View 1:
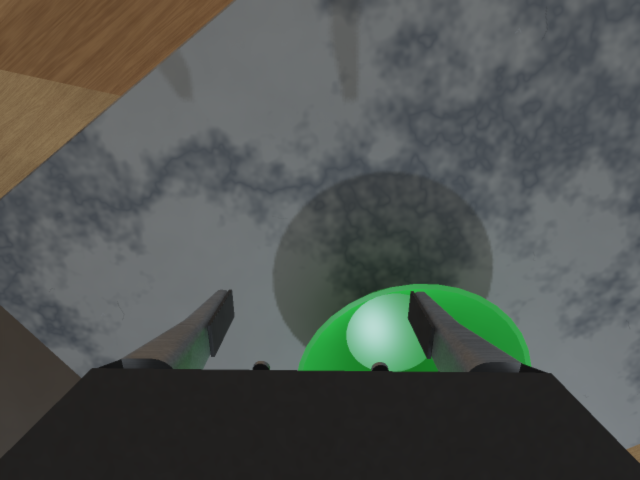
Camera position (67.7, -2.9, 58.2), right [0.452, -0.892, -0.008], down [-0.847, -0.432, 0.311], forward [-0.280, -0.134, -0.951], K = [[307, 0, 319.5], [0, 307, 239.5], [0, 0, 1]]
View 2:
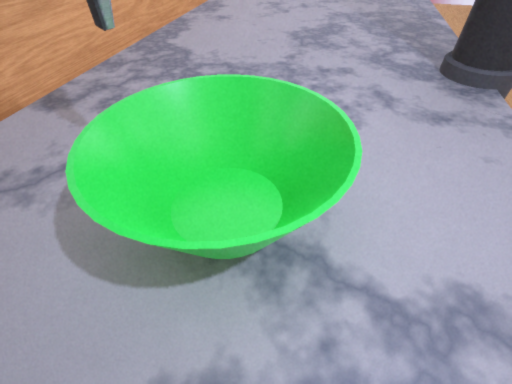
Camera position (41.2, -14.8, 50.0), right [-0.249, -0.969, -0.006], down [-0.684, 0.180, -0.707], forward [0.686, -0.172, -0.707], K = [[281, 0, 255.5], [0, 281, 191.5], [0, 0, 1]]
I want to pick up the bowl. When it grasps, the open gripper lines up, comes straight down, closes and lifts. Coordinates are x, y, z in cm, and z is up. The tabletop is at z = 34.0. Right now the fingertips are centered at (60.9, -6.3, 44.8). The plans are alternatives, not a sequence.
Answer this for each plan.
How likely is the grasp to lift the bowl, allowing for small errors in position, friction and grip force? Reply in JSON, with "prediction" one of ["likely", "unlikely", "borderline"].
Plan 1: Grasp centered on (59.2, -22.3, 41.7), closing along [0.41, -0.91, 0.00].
{"prediction": "unlikely"}
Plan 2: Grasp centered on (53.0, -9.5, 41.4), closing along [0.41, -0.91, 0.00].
{"prediction": "unlikely"}
